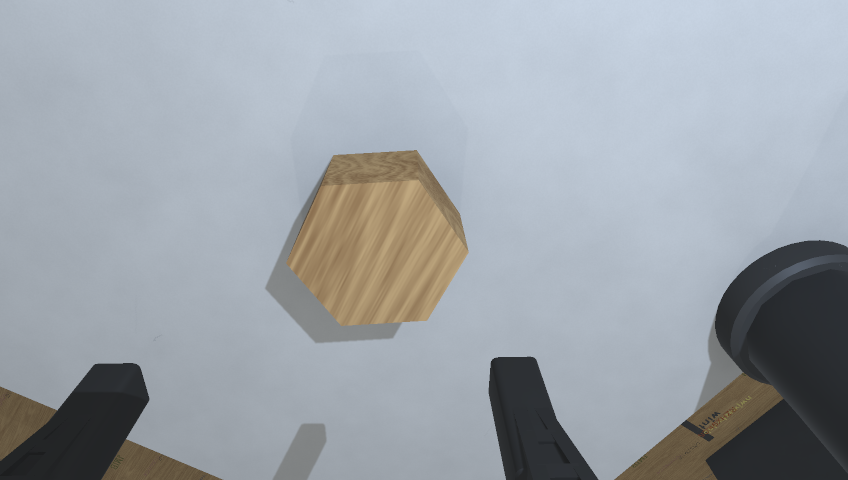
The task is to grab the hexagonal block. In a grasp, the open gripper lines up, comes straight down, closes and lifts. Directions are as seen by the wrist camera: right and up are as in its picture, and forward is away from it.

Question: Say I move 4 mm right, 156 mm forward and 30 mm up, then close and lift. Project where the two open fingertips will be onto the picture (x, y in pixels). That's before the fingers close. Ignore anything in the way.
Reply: (311, 245) and (460, 243)

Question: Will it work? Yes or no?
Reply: No

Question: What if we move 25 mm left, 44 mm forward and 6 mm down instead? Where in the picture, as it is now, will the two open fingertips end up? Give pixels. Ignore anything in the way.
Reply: (139, 362) and (393, 358)

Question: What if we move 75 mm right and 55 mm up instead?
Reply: (476, 141) and (812, 140)

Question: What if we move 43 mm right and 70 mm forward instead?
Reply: (368, 329) and (583, 326)
